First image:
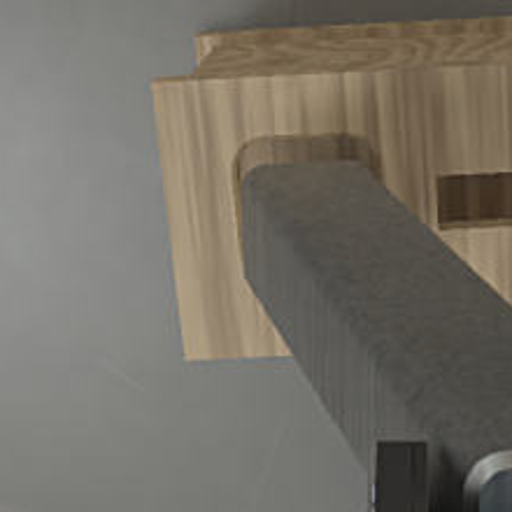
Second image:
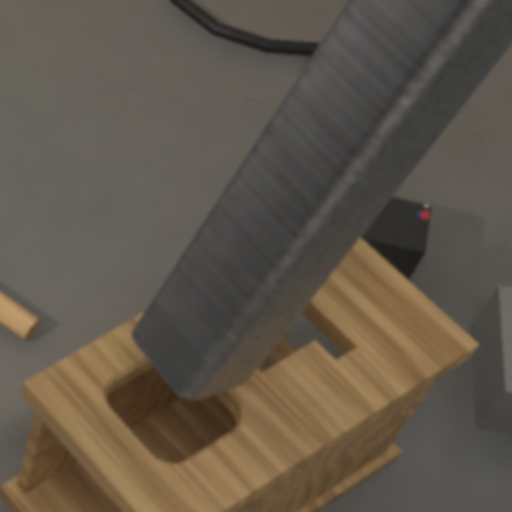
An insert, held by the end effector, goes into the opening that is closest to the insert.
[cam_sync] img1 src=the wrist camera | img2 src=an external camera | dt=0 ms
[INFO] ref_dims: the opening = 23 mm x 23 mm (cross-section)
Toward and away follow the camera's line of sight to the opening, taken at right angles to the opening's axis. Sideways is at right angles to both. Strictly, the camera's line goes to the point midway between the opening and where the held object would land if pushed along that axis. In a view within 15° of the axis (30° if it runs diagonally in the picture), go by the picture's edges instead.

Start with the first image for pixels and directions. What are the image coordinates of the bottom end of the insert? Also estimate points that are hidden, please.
[305, 224]
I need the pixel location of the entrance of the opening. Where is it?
[311, 209]
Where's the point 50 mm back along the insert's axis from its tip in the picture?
[393, 332]
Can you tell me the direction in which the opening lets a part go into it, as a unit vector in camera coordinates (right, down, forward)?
[-0.01, -0.38, 0.92]
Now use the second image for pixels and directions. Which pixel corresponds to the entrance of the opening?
[174, 402]
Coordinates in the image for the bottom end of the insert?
[187, 359]
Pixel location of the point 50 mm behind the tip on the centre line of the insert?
[319, 174]
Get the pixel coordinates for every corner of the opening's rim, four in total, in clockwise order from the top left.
[97, 390], [180, 340], [253, 416], [169, 468]
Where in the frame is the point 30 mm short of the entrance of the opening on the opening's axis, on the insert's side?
[208, 320]
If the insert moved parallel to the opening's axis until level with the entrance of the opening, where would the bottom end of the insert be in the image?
[172, 397]
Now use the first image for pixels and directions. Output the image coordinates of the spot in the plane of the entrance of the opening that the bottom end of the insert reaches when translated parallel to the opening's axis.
[313, 201]
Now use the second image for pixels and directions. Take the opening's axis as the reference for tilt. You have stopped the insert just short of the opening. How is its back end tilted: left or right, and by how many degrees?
Right, 11°
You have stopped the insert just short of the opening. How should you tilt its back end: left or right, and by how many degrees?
Left, 11°
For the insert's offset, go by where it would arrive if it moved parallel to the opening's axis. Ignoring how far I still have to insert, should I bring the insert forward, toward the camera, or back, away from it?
I should bring it forward.
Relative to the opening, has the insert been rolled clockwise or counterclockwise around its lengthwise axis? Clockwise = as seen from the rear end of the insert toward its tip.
clockwise
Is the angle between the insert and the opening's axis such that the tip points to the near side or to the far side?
near side
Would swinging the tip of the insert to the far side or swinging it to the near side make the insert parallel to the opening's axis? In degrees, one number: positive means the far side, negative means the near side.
14
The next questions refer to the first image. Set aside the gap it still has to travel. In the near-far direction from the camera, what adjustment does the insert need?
Move it farther from the camera.
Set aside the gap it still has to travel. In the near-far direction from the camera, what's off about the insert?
It's too near the camera.
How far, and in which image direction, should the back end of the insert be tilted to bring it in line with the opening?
17° to the left
